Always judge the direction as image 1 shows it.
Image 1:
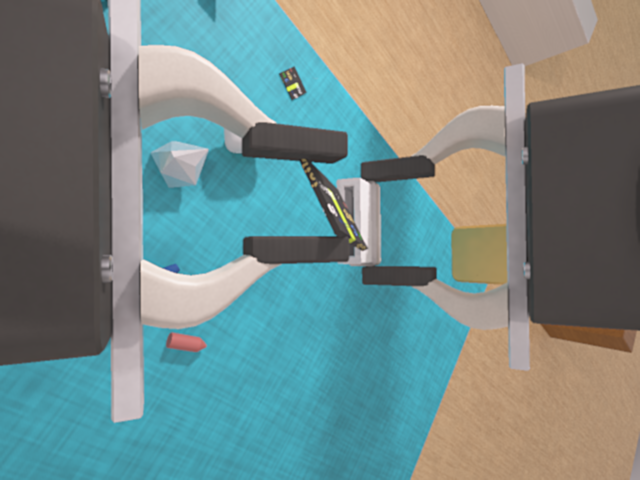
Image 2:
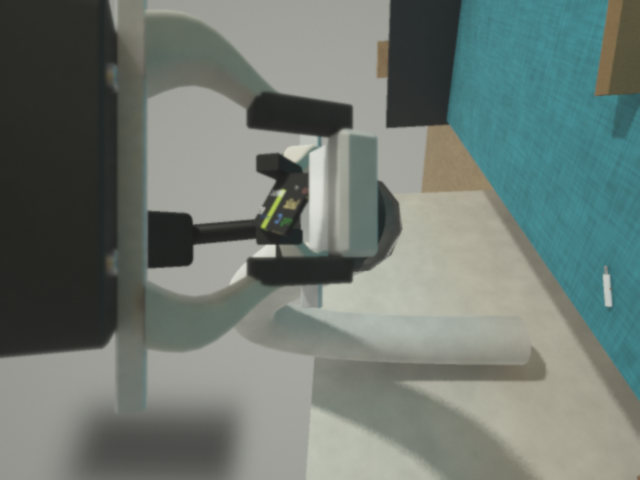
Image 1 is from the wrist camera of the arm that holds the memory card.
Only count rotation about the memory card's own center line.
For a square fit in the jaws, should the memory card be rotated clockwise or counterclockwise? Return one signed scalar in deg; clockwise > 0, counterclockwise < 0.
28

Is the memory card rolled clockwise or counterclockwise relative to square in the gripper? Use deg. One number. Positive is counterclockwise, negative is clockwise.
28
